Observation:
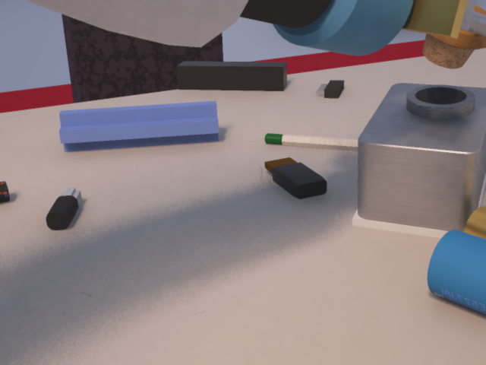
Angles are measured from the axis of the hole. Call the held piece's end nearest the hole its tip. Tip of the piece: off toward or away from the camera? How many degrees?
Away, 11°

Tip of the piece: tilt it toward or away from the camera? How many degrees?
Toward, 11°

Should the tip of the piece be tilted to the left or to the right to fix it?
The tip should be tilted to the right.
